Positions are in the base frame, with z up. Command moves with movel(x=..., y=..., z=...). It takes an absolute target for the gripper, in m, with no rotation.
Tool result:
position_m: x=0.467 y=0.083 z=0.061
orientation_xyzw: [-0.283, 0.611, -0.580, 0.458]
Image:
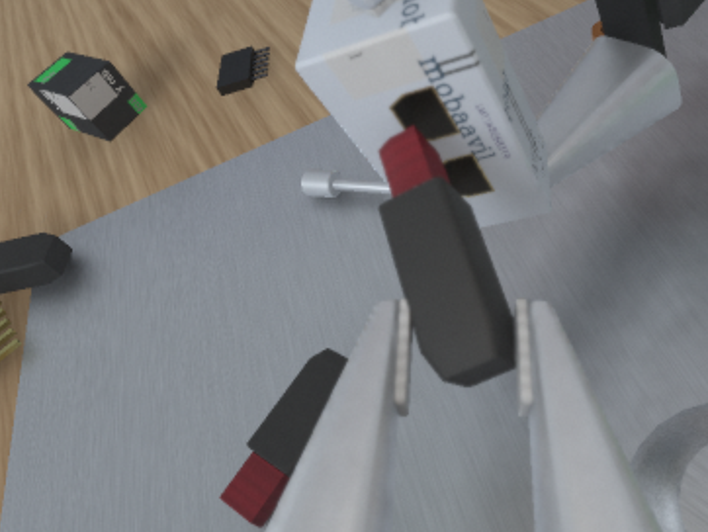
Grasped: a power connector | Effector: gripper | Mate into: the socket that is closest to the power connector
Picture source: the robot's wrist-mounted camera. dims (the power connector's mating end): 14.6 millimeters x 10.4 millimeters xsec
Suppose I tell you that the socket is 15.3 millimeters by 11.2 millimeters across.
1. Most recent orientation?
[-0.283, 0.611, -0.580, 0.458]
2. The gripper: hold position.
movel(x=0.467, y=0.083, z=0.061)
